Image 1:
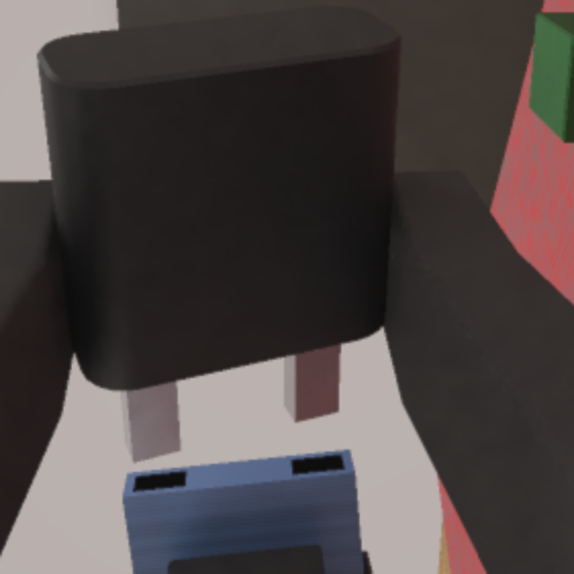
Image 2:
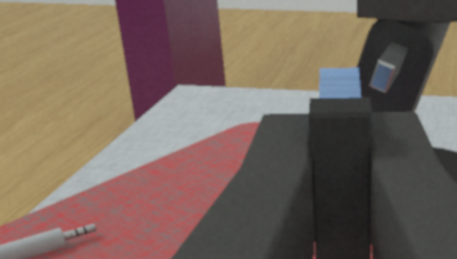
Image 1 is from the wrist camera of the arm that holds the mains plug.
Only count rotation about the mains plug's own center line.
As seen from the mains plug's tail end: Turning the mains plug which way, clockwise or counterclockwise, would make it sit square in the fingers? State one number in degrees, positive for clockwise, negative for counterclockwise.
18
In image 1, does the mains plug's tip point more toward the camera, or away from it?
Away
